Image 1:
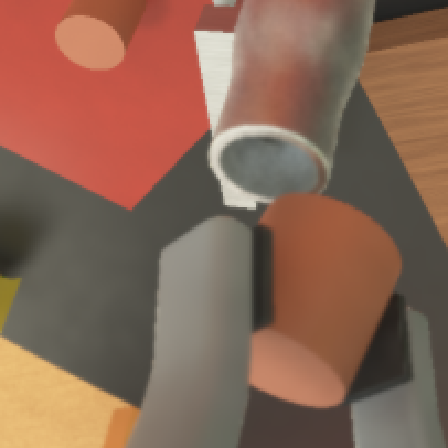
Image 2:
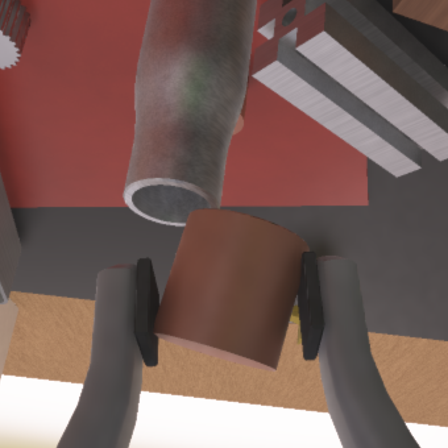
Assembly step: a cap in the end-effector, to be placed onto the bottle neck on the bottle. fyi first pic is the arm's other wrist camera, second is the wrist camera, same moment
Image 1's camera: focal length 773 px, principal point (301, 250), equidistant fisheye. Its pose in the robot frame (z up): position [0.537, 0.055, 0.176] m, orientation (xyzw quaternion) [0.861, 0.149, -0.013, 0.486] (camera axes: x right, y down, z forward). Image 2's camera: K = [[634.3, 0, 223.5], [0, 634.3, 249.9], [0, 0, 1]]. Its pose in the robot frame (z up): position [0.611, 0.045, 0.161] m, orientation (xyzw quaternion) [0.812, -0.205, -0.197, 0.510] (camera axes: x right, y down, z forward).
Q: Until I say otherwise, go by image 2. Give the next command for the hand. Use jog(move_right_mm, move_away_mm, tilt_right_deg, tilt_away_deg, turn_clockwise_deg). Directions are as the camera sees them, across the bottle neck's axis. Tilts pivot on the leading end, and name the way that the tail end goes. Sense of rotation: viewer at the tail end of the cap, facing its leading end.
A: jog(-14.5, 1.7, 9, -11, 0)
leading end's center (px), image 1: (332, 242)
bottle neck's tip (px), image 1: (268, 168)
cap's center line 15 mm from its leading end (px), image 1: (291, 322)
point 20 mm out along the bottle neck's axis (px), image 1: (238, 287)
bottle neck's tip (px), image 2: (171, 205)
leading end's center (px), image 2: (248, 232)
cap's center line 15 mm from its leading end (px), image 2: (224, 312)
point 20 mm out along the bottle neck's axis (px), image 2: (154, 308)
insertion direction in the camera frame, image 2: [0.11, -0.91, 0.40]
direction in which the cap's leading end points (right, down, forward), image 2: [0.28, -0.93, 0.22]
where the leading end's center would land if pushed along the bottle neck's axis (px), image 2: (250, 211)
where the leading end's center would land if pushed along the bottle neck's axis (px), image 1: (336, 219)
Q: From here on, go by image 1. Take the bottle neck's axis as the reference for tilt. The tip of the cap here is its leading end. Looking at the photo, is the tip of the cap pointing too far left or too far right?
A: It's pointing too far right.
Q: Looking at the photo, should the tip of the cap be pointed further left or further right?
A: It should be pointed further left.
